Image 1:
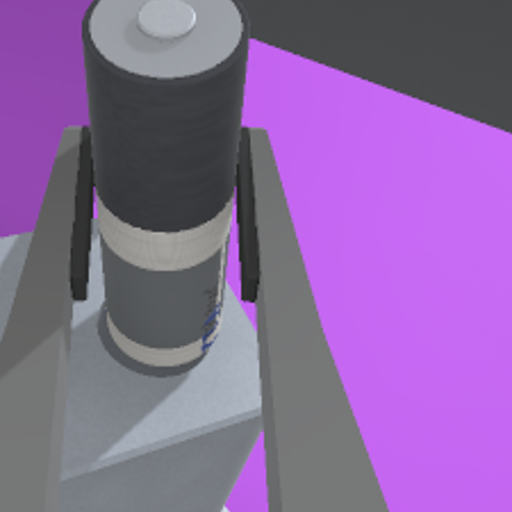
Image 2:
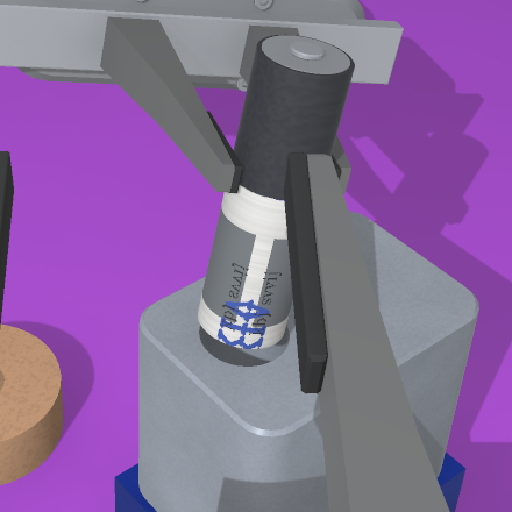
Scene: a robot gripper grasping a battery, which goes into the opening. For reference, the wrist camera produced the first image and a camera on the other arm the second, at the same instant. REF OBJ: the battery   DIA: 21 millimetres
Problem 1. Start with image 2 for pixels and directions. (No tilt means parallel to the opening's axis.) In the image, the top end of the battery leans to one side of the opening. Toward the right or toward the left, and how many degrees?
Toward the right, 7.7°
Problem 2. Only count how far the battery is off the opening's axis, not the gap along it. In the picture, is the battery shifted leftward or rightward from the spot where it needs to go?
It's shifted leftward.
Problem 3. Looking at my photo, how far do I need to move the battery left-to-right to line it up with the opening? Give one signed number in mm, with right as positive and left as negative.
+1.0 mm
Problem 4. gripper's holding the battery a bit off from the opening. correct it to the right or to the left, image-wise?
to the right
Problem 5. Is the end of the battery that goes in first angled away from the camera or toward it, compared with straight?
toward
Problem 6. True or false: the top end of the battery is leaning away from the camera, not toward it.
True
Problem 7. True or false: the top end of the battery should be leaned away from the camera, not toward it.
False
